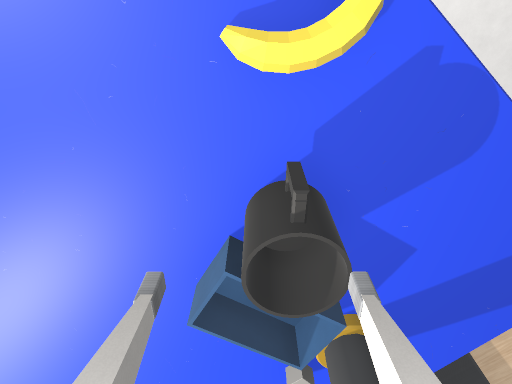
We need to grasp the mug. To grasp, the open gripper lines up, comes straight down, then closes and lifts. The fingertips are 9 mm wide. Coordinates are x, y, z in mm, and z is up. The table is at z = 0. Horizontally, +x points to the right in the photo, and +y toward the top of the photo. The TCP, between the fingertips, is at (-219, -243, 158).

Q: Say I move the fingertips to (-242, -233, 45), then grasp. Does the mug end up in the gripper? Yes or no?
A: No

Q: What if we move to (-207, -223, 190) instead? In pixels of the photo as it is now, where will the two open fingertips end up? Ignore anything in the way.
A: (168, 297) and (405, 297)

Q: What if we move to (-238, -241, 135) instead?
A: (142, 249) and (306, 249)

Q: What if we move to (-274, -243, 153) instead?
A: (63, 272) and (241, 272)

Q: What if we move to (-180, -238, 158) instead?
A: (239, 272) and (425, 272)
